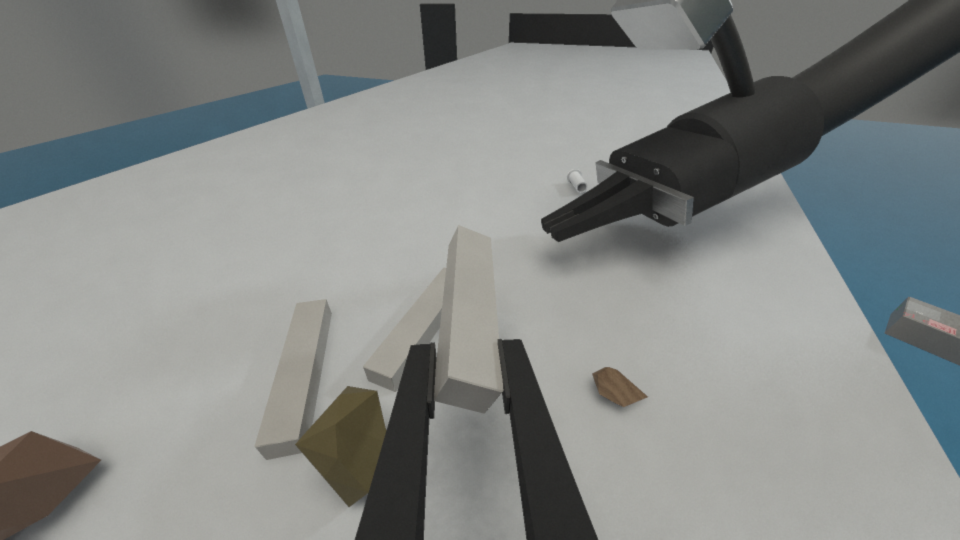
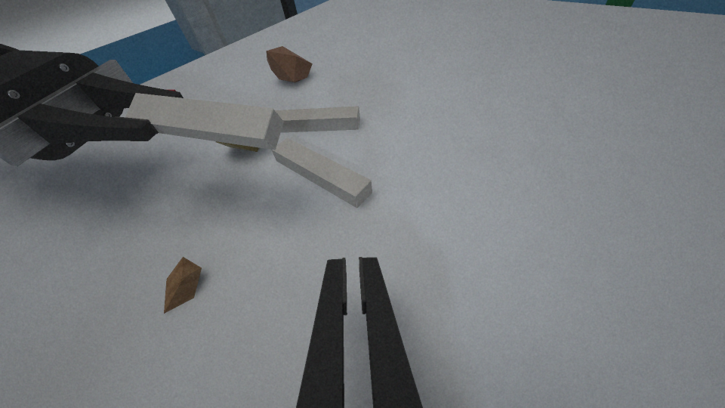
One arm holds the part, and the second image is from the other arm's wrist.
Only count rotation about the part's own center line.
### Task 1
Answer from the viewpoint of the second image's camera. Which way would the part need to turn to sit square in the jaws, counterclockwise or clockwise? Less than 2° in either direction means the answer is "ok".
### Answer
Clockwise

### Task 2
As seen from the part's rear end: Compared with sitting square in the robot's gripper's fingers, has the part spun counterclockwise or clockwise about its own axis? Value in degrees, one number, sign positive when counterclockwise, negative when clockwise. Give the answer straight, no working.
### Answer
-25
